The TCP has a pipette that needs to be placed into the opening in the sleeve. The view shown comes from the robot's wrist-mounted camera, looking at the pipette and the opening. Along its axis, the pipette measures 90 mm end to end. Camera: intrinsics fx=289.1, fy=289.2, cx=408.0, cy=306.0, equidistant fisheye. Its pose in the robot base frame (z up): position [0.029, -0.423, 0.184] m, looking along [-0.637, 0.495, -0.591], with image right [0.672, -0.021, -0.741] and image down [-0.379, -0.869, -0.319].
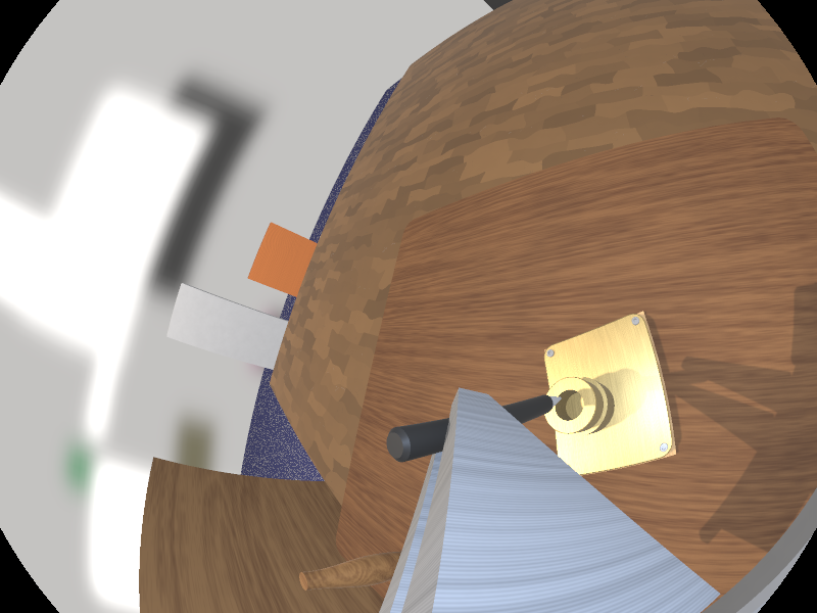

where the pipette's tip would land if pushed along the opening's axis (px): x=562, y=398
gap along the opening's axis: 3.0 mm
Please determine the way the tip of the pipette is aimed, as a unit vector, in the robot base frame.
[0.06, 0.18, -0.98]
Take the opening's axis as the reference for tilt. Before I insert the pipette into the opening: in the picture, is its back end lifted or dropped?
Dropped
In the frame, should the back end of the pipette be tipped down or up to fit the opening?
up
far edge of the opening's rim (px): x=555, y=402
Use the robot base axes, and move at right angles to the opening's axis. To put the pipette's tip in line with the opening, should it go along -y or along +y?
-y
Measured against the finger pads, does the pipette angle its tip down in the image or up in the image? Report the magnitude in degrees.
down, 3°
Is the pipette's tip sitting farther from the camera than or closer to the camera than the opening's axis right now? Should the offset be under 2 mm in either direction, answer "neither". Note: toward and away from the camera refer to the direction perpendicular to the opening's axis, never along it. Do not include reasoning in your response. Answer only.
farther
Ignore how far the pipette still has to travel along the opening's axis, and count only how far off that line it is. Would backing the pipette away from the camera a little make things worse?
Yes
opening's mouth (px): x=569, y=405
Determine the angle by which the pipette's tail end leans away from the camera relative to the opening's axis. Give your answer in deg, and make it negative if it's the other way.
-1
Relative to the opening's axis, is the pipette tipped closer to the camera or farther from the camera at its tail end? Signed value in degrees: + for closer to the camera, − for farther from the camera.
1
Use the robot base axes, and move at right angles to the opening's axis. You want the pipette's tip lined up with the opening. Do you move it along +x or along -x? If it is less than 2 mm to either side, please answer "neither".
+x
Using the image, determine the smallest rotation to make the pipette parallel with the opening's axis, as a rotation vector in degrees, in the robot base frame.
[-10, 3, 0]
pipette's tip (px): x=559, y=398
